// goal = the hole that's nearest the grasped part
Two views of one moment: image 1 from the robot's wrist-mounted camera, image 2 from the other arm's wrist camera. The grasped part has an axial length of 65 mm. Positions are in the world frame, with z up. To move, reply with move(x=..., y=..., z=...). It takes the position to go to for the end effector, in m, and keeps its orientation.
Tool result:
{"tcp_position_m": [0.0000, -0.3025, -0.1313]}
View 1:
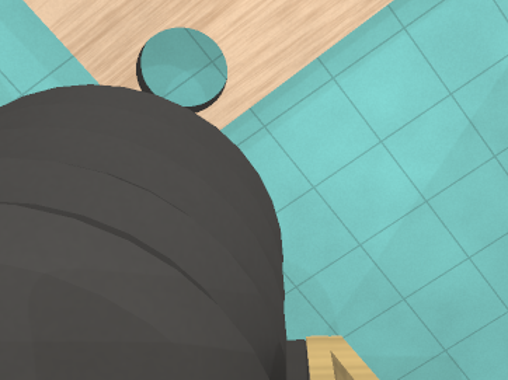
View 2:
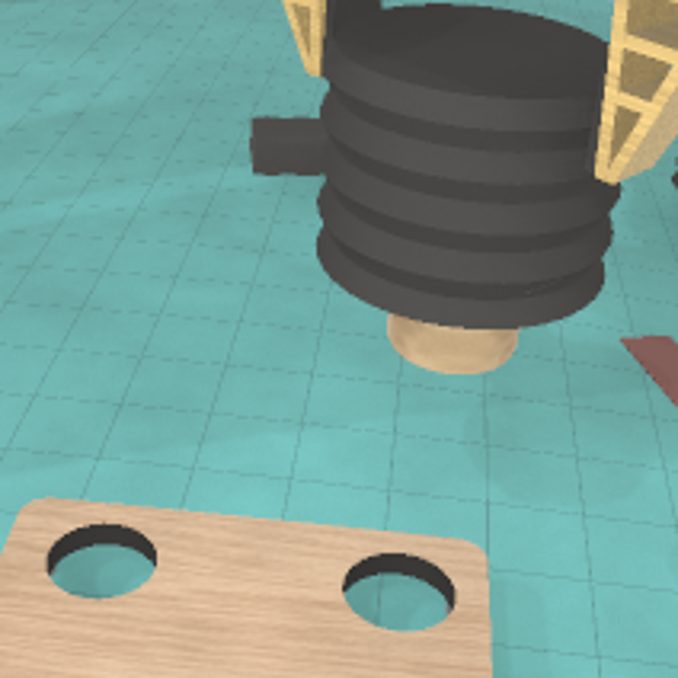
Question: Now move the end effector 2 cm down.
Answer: move(x=0.0000, y=-0.3025, z=-0.1513)
